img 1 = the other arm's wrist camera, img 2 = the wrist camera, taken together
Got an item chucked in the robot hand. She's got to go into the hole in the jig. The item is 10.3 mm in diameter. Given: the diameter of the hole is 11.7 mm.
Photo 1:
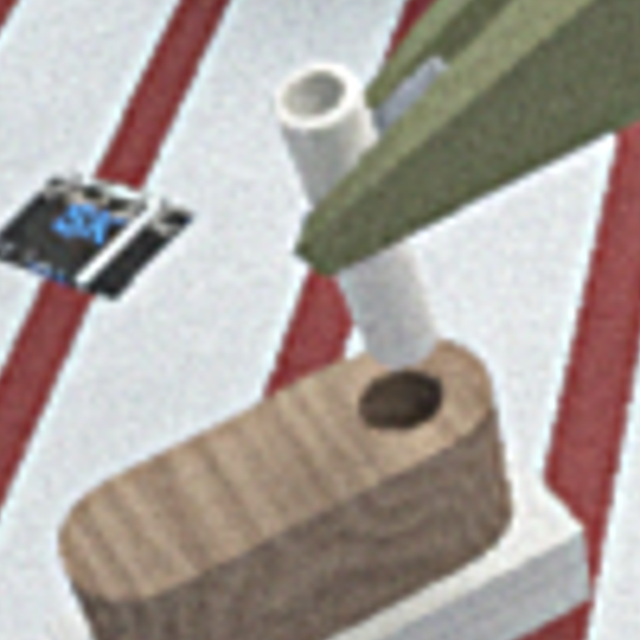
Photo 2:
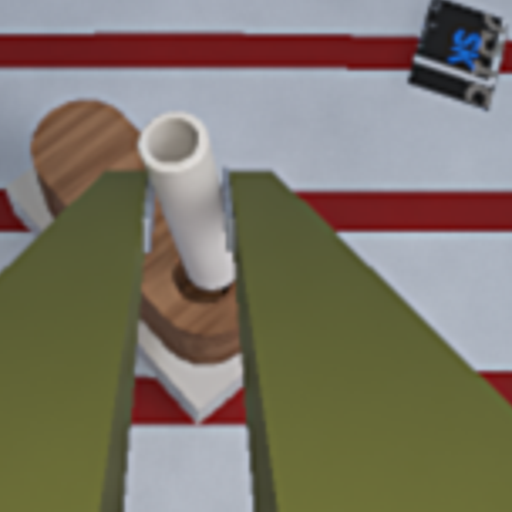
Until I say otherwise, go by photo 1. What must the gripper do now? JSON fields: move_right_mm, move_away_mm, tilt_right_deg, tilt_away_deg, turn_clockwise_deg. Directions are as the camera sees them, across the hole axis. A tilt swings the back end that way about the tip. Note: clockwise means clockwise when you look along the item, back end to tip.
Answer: {"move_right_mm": -2.0, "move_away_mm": -1.1, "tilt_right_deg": 5, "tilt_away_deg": 7, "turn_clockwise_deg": 0}

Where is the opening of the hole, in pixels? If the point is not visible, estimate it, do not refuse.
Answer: (400, 399)

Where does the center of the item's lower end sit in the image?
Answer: (402, 335)

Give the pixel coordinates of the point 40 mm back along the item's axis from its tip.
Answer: (325, 127)

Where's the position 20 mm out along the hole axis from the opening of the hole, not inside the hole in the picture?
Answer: (375, 289)

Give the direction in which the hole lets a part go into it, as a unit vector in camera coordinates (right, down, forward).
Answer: [0.09, 0.70, 0.71]

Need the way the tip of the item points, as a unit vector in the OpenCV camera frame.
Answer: [0.15, 0.59, 0.80]

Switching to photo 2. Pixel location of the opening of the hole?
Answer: (202, 275)

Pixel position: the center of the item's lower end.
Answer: (212, 263)

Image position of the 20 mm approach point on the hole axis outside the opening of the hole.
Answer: (204, 236)

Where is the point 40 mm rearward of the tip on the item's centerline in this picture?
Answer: (178, 159)

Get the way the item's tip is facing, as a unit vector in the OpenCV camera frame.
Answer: [0.15, 0.46, 0.87]

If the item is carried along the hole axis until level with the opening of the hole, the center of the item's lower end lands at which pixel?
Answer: (211, 282)

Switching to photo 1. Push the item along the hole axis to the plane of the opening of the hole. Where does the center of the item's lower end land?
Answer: (413, 390)

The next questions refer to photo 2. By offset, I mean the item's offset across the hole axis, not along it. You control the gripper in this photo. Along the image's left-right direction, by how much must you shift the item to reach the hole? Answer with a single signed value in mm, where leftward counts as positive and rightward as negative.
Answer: +1.8 mm

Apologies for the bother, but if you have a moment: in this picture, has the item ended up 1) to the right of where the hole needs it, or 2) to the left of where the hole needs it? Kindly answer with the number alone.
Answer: 1
